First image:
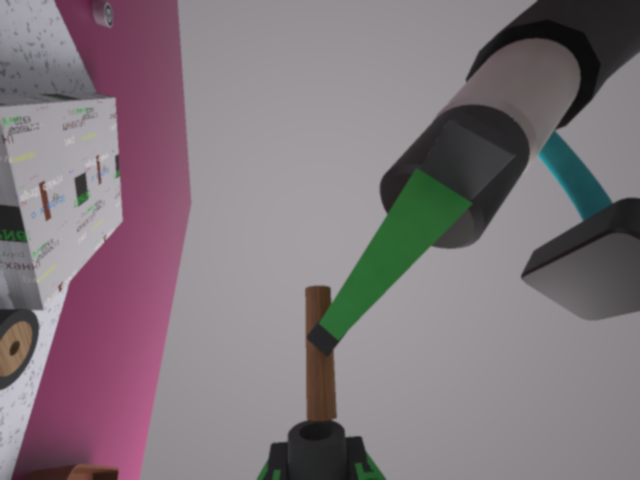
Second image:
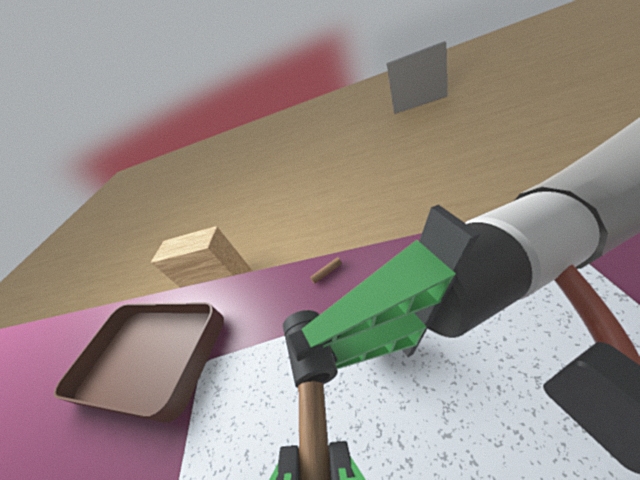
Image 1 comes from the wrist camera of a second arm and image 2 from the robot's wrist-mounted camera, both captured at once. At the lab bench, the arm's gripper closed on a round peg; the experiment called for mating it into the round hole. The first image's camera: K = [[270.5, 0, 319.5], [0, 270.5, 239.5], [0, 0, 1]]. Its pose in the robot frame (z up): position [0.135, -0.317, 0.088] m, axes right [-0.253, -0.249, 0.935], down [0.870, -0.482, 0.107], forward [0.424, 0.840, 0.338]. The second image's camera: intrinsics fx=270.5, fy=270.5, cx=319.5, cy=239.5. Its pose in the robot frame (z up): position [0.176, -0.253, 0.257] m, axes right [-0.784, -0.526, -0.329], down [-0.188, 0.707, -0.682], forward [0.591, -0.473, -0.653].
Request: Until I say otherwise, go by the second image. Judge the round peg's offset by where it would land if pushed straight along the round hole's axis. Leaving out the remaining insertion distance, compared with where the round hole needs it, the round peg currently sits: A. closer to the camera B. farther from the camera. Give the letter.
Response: A

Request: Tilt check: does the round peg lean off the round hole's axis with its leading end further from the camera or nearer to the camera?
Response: further

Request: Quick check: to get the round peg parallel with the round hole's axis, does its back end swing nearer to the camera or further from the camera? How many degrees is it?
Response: 3 degrees further

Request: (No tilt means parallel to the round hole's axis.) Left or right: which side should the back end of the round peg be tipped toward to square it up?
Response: Right

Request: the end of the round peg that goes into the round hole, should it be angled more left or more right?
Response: left

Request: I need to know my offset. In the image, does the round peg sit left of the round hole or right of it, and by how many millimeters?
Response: Left of it, 3.4 mm

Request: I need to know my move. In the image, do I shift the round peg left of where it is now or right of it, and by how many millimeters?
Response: Right of it, 3.4 mm
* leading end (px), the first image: [321, 417]
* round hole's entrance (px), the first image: [316, 431]
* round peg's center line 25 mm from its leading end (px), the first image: [319, 348]
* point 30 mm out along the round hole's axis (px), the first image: [312, 346]
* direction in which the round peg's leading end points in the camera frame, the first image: [0.03, 0.92, -0.40]
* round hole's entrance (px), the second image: [317, 379]
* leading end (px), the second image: [311, 386]
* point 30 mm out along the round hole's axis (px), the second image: [337, 456]
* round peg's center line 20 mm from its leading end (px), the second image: [313, 439]
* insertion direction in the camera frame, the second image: [-0.28, -0.66, 0.70]
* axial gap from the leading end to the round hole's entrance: 3.0 mm
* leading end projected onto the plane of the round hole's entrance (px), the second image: [309, 380]
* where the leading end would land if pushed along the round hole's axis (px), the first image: [322, 426]
